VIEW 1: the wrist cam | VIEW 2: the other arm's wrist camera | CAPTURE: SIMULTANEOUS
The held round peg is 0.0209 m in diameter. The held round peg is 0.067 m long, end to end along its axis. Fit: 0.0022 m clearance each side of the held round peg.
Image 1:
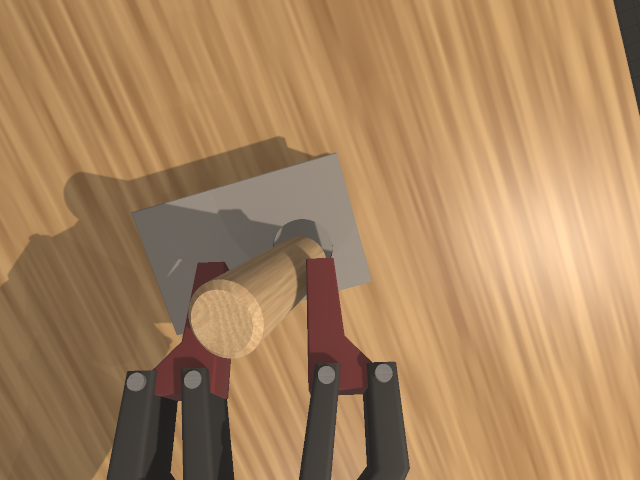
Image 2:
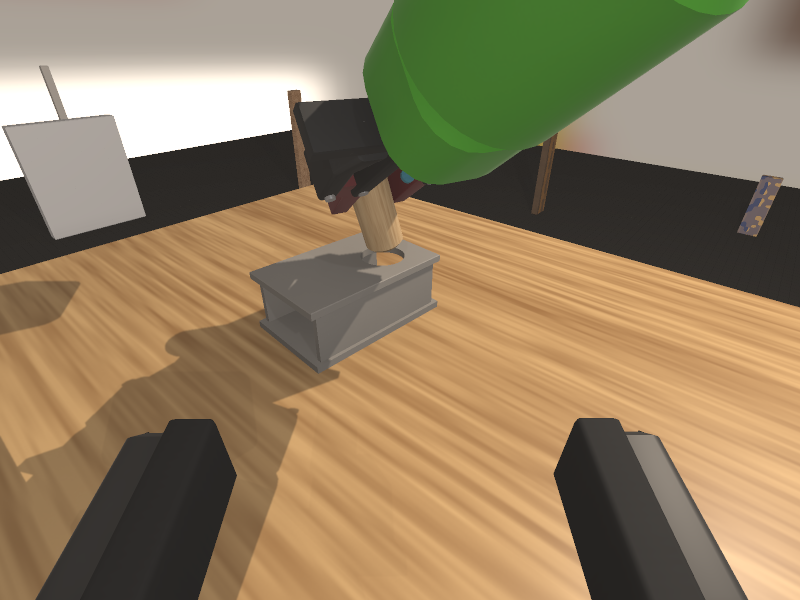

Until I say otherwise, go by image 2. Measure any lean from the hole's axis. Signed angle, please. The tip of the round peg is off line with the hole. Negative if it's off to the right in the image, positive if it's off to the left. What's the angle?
-13°
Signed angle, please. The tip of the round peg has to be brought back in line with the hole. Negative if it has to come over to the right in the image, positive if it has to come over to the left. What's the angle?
13°
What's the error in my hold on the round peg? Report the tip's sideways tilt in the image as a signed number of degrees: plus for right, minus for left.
13°
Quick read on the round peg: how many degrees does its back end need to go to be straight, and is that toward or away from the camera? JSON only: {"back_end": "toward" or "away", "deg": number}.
{"back_end": "away", "deg": 7}
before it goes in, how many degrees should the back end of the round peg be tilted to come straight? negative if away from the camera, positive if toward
-7°
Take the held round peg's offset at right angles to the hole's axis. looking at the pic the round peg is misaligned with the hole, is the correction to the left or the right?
to the left
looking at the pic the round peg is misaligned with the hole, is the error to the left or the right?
to the right
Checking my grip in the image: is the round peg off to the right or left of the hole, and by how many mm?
Right, 2 mm
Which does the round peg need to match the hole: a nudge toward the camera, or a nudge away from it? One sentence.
It needs a nudge away from the camera.
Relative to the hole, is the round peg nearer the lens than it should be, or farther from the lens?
Nearer
